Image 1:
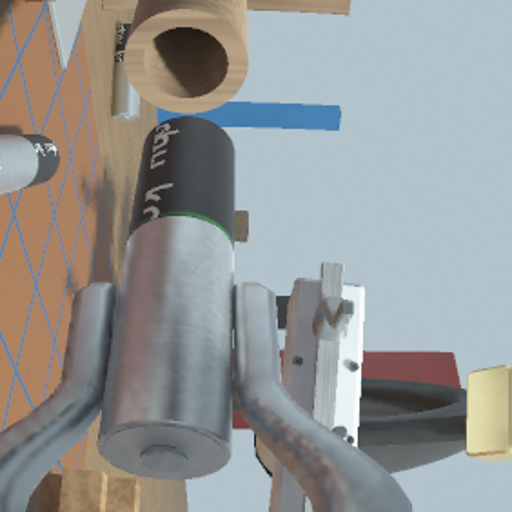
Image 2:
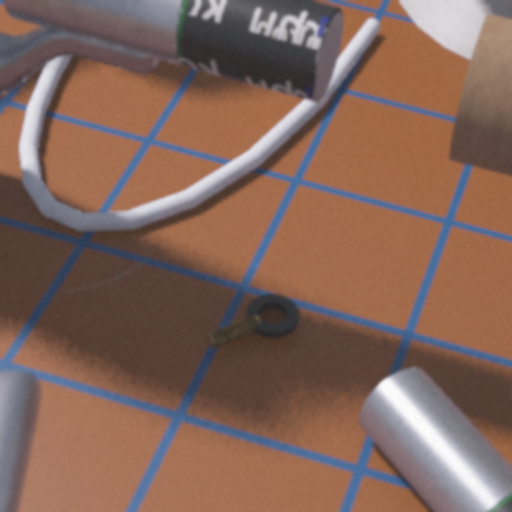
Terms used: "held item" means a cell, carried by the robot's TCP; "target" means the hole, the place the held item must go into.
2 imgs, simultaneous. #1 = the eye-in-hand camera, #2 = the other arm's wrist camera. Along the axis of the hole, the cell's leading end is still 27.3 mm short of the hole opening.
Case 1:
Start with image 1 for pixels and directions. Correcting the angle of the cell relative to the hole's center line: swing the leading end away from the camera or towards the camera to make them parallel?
towards

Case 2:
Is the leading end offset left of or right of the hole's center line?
right

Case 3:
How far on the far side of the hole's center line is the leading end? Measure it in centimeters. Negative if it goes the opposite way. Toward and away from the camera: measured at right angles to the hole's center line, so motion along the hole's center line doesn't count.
0.37

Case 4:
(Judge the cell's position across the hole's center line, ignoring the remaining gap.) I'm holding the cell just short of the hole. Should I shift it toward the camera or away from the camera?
I should shift it toward the camera.

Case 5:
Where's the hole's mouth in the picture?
(185, 63)

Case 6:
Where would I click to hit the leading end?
(188, 152)

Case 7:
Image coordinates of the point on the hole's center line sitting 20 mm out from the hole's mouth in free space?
(179, 115)

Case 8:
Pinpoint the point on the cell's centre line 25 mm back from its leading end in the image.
(180, 242)

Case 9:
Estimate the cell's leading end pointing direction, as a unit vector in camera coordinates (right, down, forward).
[0.03, -0.77, 0.63]

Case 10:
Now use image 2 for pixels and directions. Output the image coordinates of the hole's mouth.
(468, 88)

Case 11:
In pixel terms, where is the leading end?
(329, 56)

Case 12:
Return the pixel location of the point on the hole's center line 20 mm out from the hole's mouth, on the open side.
(370, 63)

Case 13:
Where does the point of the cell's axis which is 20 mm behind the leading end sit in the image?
(232, 29)

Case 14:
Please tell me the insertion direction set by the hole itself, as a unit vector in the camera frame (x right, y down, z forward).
[0.96, 0.27, -0.11]

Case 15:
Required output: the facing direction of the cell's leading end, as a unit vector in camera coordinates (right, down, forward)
[0.95, 0.30, -0.12]

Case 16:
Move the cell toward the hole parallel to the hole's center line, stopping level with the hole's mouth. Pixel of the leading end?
(466, 90)

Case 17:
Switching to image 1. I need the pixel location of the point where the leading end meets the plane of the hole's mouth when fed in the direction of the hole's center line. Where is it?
(195, 78)
